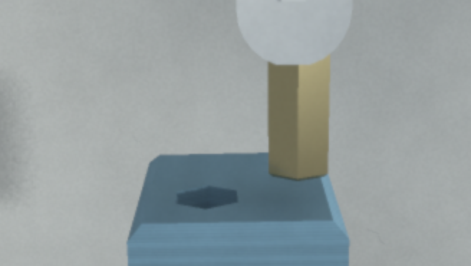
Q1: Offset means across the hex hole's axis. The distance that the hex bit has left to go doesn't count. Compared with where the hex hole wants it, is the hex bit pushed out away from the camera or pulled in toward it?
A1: Pulled in
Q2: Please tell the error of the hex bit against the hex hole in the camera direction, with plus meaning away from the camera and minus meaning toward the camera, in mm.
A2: -2 mm
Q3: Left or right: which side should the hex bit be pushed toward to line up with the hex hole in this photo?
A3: left
